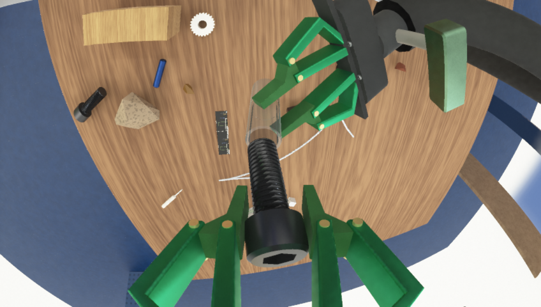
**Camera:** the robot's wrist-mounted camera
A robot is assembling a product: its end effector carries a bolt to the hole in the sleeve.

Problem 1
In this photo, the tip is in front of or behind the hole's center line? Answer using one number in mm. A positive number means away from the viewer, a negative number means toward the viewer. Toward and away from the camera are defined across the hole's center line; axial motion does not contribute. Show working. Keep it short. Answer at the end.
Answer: Tip at [261, 148], hole at [263, 140]
Gap along the axis ≈ 10.8 mm
Pushed straight in, it lands at [262, 137]
Its miss has a component of 2.8 px toward the viewer
Scale that way ≈ 1.07 px/mm
Offset = 2.8 / 1.07 = 2.6 mm
Answer: -2.6

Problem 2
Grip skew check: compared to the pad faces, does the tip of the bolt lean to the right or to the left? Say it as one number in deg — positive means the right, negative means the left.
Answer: -8

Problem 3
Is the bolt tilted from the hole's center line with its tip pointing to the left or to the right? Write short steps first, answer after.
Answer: Tip at [261, 148]
50 mm back along its center line: [272, 214]
If it were straight, that would be at [259, 214]
The difference has a component of 13.1 px to the right
At about 1.89 px/mm, that's 13.1 / 1.89 = 6.9 mm
Its tail end leans asin(6.9 / 50) = 8° that way, so its tip points to the left
Answer: left

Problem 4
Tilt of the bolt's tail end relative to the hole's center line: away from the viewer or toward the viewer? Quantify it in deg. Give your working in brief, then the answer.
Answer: If it were straight, the bolt would be seen about 44° from end-on
It's seen about 45° from end-on
Its tail end leans 45 - 44 = 1° away from the viewer, so its tip points toward the viewer
Answer: away, 1 deg

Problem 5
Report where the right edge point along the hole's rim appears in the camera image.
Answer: [278, 140]

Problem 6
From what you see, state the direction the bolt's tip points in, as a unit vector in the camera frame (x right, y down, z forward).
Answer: [-0.13, -0.72, 0.68]

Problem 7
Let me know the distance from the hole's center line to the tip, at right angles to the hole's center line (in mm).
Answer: 2.8 mm
